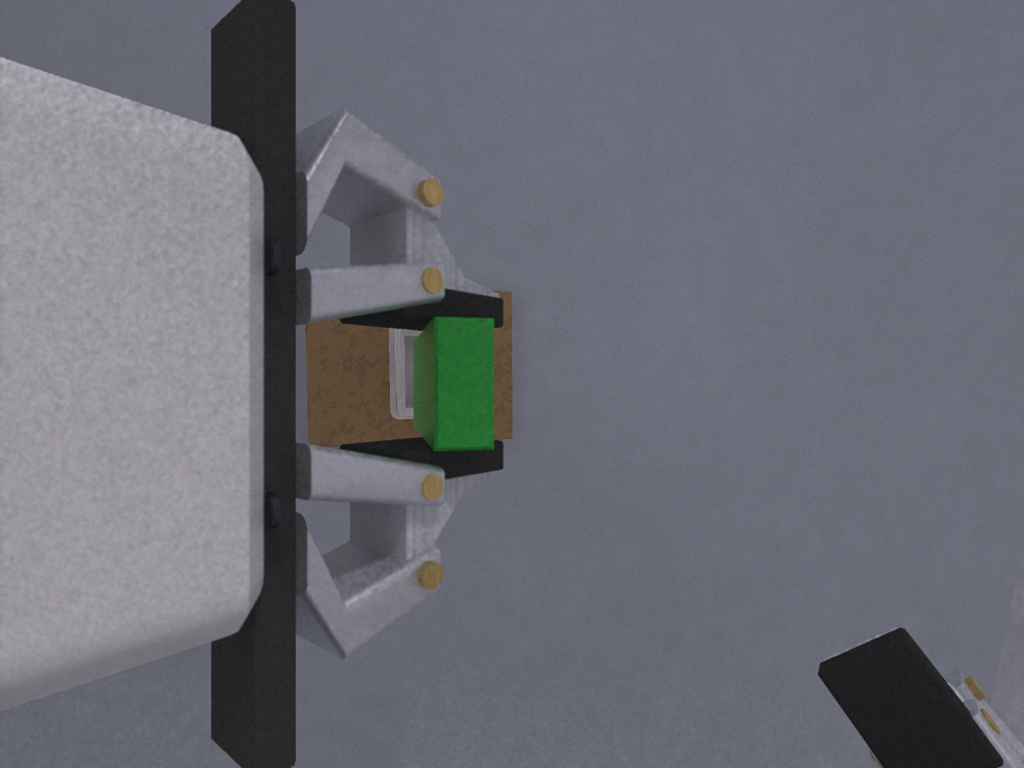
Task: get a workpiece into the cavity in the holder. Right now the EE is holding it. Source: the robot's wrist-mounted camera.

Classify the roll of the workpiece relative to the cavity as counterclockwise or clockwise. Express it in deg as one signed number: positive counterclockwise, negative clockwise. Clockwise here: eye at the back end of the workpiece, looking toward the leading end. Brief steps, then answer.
Across its leading end, its midline runs from (432, 423) to (432, 344)
Matched to the cavity, that would run from (433, 423) to (432, 344)
So it's rolled about 1° clockwise
Final answer: -1

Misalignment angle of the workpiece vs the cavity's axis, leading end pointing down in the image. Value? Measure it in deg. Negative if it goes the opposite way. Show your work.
Leading end at (432, 383)
50 mm back along its center line: (458, 383)
If it were straight, that would be at (459, 400)
The difference has a component of 16.8 px up in the image
At about 5.46 px/mm, that's 16.8 / 5.46 = 3.1 mm
Its back end leans asin(3.1 / 50) = 4° that way, so its leading end points down in the image
Final answer: 4

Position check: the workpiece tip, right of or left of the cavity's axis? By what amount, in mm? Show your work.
Leading end at (432, 383), cavity at (424, 372)
Gap along the axis ≈ 42.8 mm
Pushed straight in, it lands at (420, 376)
Its miss has a component of 3.5 px left
Scale that way ≈ 2.95 px/mm
Offset = 3.5 / 2.95 = 1.2 mm
Final answer: Left, 1.2 mm

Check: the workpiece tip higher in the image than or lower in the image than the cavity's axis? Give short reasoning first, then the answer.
Leading end at (432, 383), cavity at (424, 372)
Gap along the axis ≈ 42.8 mm
Pushed straight in, it lands at (420, 376)
Its miss has a component of 4.1 px down in the image
Scale that way ≈ 2.92 px/mm
Offset = 4.1 / 2.92 = 1.4 mm
Final answer: Lower
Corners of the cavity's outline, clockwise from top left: (404, 335), (441, 335), (442, 407), (405, 408)
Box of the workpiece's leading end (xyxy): [415, 343, 449, 424]
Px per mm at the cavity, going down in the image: 2.9
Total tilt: 4°
